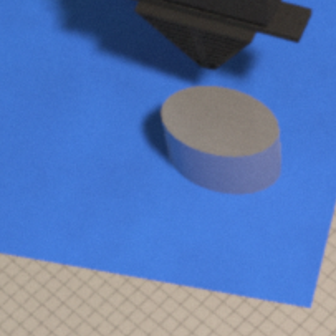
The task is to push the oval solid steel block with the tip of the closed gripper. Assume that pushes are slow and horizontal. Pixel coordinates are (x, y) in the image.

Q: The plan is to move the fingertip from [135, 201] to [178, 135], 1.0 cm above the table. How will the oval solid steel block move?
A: It slides, and turns clockwise by about 40° (seen from above).
